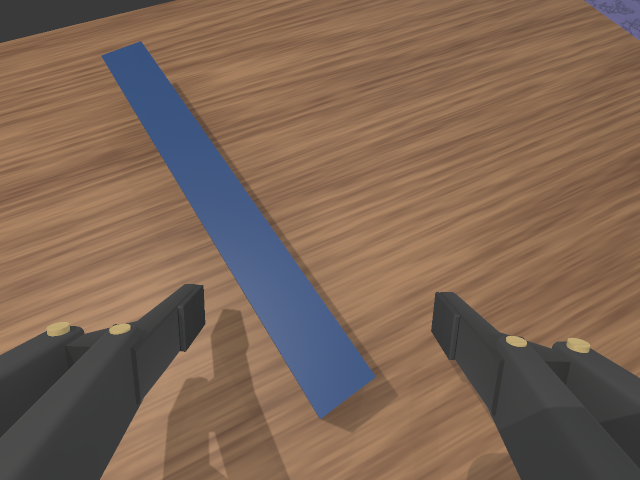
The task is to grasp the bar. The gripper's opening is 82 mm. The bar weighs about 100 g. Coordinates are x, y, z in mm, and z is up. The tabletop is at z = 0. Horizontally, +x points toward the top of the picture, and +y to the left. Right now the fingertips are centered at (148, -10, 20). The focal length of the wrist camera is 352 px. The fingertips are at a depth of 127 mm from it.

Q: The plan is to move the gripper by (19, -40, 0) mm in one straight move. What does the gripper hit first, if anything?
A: The bar

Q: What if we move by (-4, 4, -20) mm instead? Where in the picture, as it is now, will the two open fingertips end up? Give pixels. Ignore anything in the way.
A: (208, 328) and (411, 334)

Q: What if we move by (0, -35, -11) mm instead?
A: (303, 313) and (514, 319)
